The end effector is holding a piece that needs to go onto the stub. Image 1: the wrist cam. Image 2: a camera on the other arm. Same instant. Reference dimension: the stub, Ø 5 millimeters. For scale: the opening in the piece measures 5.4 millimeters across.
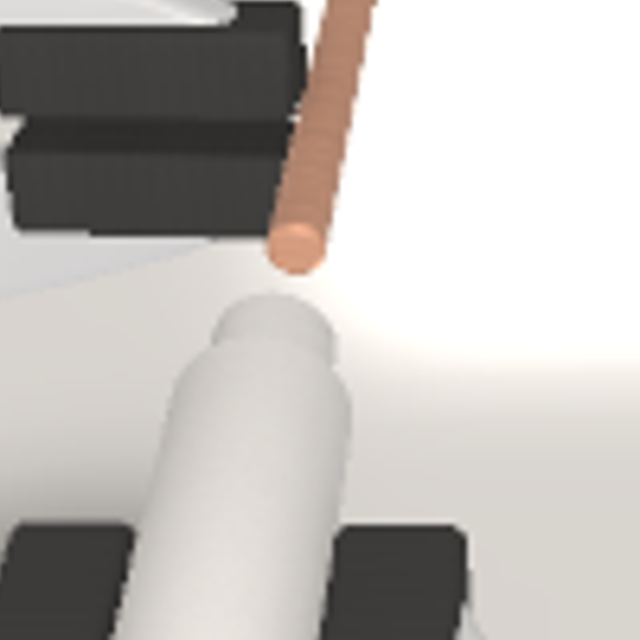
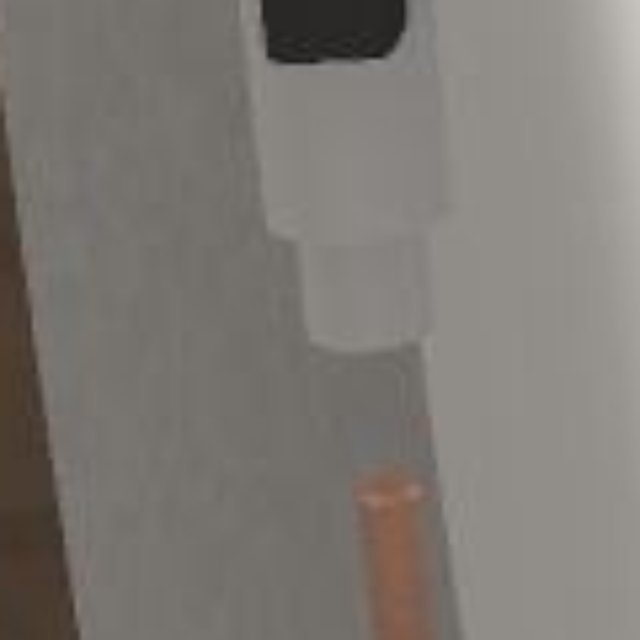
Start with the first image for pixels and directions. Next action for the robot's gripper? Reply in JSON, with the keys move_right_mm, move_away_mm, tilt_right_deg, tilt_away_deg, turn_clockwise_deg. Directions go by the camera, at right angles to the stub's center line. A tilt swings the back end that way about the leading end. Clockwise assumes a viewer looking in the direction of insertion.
{"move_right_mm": 0.0, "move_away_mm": 0.0, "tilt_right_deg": -1, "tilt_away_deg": 0, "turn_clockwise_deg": 0}
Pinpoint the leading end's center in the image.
(275, 342)
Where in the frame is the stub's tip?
(295, 253)
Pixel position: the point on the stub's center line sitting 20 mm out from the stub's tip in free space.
(265, 389)
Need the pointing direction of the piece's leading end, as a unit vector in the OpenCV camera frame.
[0.09, -0.67, 0.74]
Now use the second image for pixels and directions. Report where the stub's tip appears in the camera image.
(387, 484)
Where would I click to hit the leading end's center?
(370, 329)
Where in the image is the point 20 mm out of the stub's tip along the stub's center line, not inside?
(362, 250)
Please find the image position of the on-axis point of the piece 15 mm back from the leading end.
(351, 143)
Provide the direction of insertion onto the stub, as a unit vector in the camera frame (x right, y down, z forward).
[0.07, 0.80, 0.60]
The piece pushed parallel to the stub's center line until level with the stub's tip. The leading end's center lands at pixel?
(387, 484)
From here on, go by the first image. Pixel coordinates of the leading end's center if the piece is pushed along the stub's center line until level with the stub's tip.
(294, 252)
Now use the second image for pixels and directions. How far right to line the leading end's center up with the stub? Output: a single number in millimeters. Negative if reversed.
0
